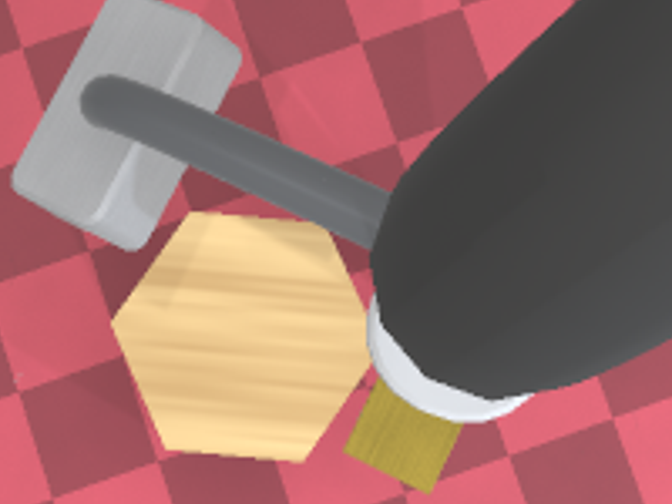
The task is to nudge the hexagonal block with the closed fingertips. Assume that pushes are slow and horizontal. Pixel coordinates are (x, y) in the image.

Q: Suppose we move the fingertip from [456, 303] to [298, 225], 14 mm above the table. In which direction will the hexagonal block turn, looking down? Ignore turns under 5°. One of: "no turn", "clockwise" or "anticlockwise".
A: anticlockwise
